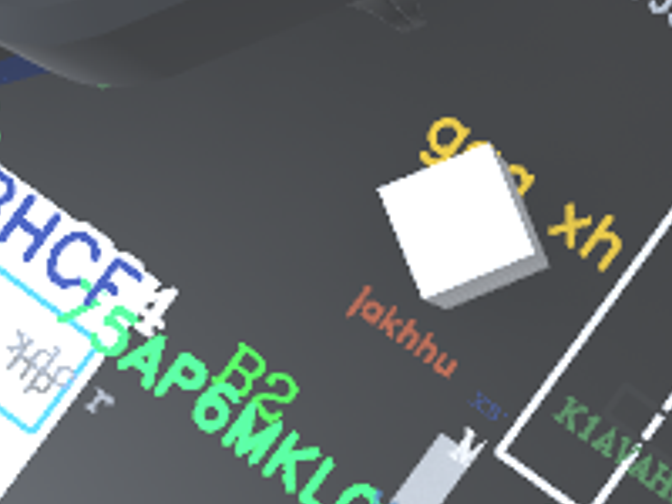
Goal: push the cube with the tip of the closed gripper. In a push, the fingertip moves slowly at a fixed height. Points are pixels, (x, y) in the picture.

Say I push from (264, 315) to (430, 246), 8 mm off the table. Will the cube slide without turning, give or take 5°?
Yes
